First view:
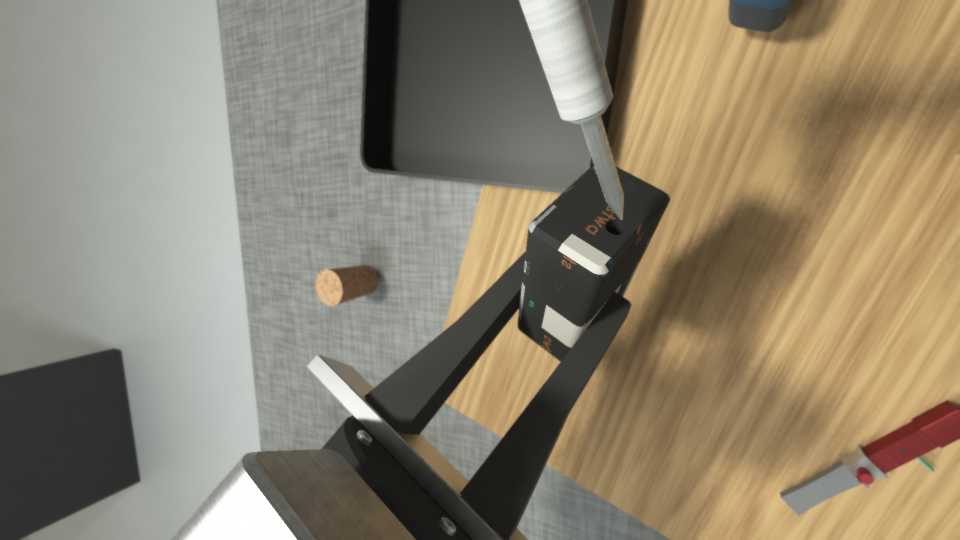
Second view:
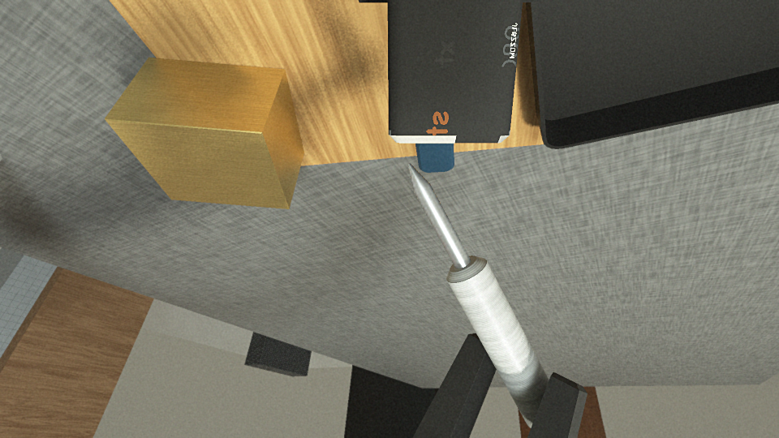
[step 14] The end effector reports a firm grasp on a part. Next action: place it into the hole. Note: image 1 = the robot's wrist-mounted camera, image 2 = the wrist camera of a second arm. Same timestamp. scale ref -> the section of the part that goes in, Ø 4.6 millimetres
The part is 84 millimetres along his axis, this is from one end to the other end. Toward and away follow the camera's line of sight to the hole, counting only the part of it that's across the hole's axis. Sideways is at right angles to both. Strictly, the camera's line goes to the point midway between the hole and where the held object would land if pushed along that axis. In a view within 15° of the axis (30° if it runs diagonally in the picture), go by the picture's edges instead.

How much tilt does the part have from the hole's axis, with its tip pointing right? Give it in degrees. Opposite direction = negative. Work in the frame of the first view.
+29
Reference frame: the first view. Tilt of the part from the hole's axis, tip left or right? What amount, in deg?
right, 29°
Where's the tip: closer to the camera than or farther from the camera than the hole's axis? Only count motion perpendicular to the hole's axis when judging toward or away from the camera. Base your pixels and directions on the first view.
closer
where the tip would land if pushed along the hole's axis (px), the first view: (615, 234)
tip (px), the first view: (621, 219)
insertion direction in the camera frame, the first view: [0.00, 0.57, 0.82]
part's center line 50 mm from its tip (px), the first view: (558, 17)
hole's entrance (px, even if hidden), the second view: (415, 137)
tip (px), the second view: (409, 163)
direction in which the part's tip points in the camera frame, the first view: [0.42, 0.71, 0.57]
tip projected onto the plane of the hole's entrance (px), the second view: (409, 138)
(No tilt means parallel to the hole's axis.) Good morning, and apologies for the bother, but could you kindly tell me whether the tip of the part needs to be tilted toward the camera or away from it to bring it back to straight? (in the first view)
Away
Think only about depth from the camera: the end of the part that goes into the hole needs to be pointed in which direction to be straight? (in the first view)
Away from the camera
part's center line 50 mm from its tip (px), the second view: (496, 325)
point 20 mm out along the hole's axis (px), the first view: (635, 171)
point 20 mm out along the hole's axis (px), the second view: (413, 215)
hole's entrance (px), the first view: (615, 227)
